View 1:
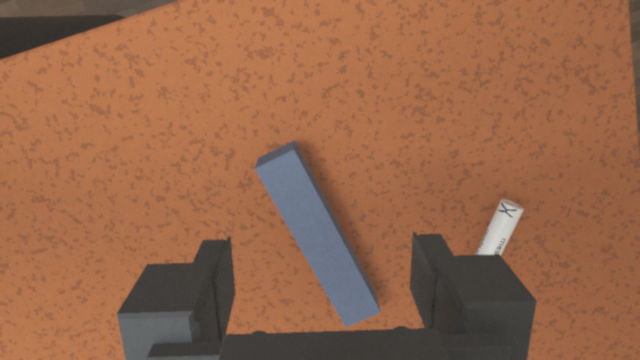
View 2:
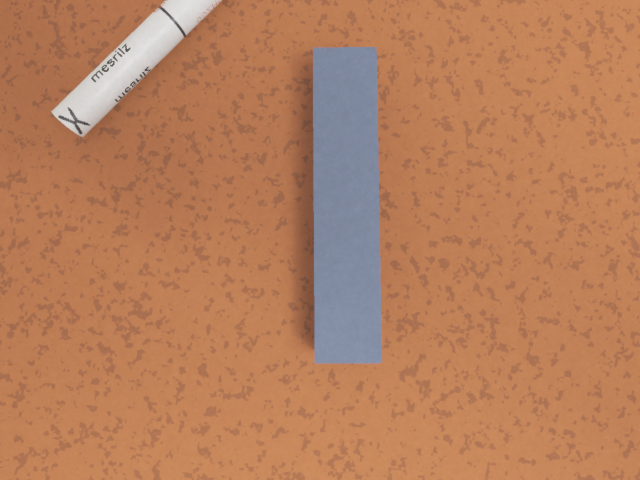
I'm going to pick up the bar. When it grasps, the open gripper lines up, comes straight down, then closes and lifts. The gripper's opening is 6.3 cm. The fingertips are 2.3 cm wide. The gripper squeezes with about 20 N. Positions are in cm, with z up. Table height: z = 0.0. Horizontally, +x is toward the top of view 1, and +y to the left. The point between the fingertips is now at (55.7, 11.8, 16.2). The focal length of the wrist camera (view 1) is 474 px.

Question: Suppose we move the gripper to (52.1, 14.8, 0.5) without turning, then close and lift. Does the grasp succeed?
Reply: No.
